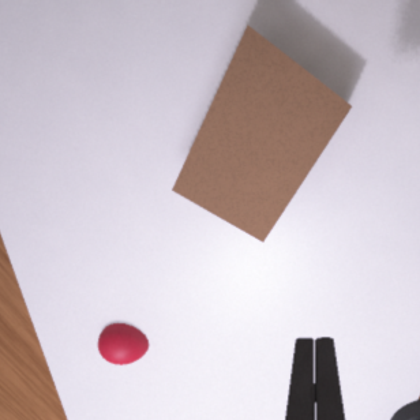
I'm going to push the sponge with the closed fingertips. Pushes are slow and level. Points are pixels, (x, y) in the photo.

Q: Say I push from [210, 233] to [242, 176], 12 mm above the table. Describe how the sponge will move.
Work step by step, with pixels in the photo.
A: In the photo, it goes mostly up.
The center of mass is at [260, 146].
The push's line passes through the center of mass.
Pushing up, through the center of mass, slides it with almost no turn.
Answer: It slides along with almost no turn.
